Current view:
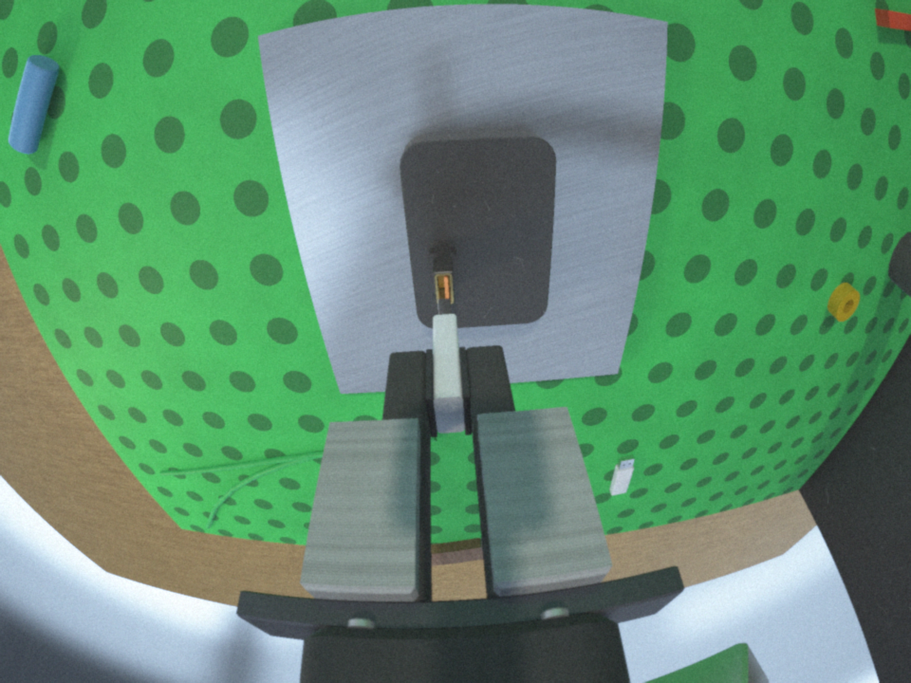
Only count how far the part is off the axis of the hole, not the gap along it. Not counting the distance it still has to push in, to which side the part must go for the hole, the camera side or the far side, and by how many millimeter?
To the camera side, 3.1 mm.
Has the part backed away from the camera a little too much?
Yes
